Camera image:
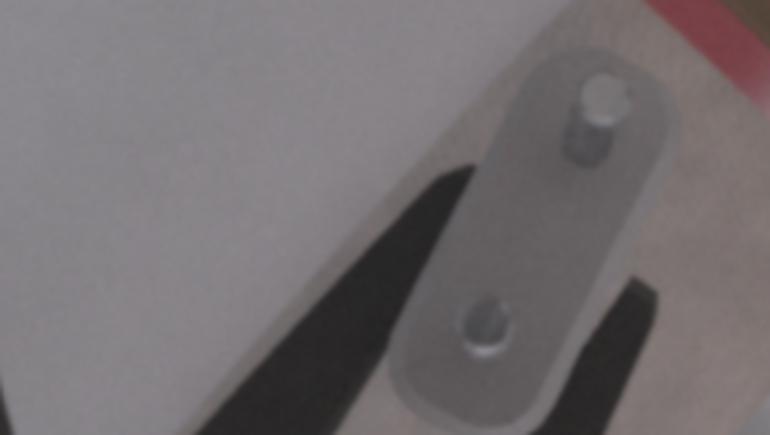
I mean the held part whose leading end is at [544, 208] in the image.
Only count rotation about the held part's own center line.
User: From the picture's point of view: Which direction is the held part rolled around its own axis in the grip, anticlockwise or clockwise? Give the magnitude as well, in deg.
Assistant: 8° anticlockwise
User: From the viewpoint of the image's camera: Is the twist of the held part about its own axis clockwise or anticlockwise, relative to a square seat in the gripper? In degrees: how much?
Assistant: 8° anticlockwise
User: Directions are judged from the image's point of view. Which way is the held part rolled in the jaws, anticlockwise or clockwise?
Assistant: anticlockwise
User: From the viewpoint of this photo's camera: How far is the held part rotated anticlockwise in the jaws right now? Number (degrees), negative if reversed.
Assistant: 8
